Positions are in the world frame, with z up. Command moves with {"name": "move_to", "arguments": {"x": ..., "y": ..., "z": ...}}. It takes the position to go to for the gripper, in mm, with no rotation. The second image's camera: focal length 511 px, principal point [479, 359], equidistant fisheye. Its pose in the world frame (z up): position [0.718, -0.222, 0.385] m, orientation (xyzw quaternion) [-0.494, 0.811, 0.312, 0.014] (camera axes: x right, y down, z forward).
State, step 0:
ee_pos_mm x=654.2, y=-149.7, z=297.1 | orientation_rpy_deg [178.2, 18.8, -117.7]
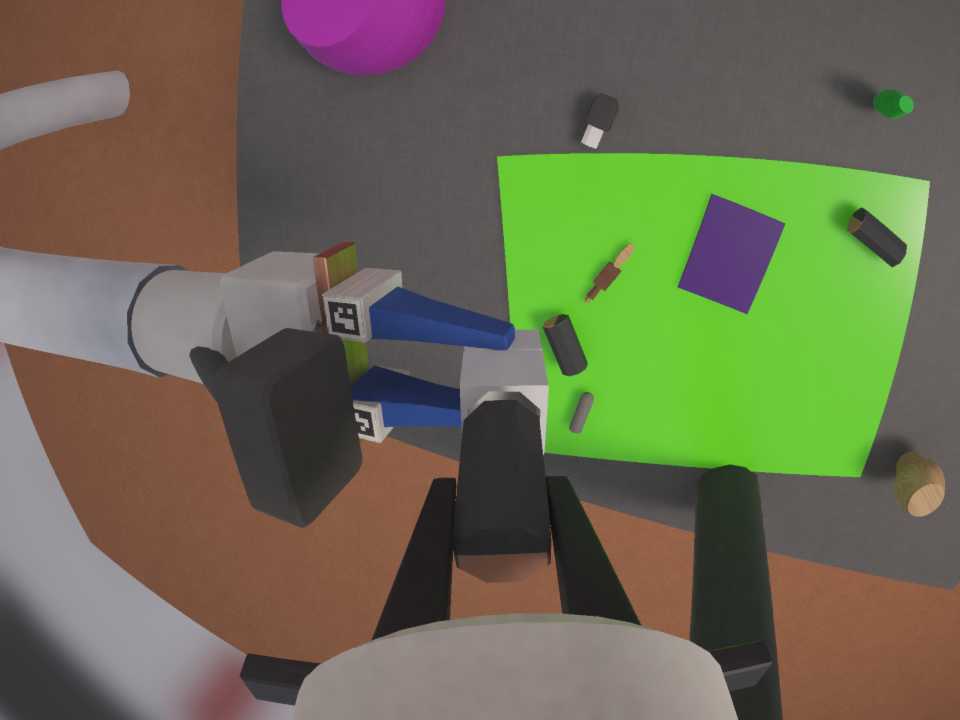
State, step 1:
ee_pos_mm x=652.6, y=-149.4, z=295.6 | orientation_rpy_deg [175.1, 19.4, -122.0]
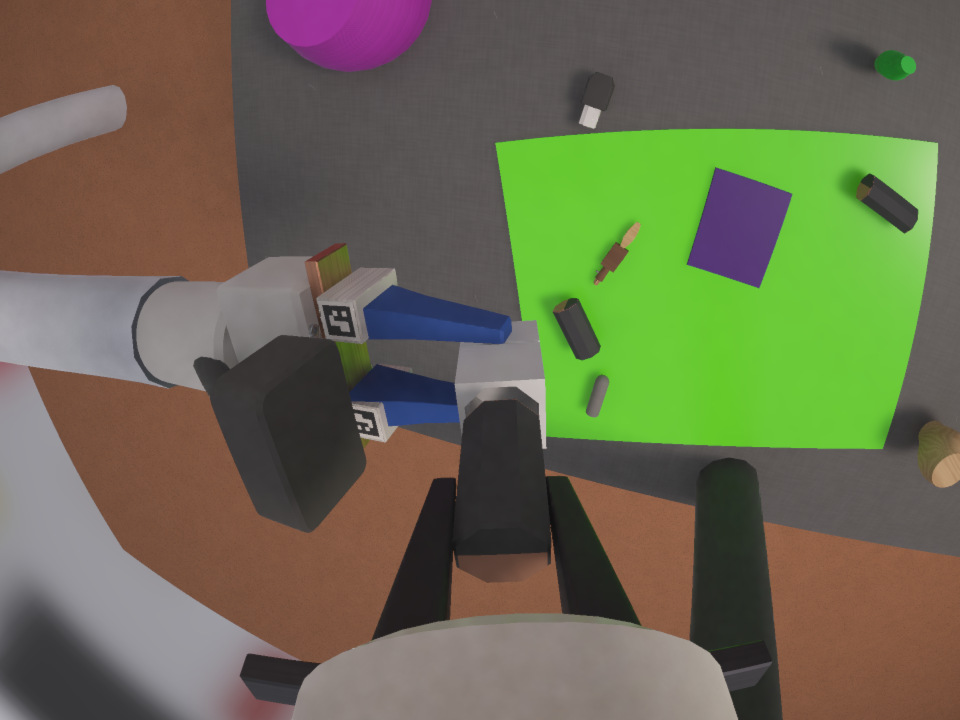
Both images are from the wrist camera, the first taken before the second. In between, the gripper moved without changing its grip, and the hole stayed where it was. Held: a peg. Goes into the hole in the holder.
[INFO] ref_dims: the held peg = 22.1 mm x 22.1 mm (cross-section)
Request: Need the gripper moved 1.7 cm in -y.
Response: {"name": "move_to", "arguments": {"x": 652.6, "y": -166.4, "z": 295.6}}
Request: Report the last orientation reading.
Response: [175.1, 19.4, -122.0]
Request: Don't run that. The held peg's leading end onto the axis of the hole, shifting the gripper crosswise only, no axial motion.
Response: {"name": "move_to", "arguments": {"x": 652.5, "y": -149.4, "z": 295.6}}
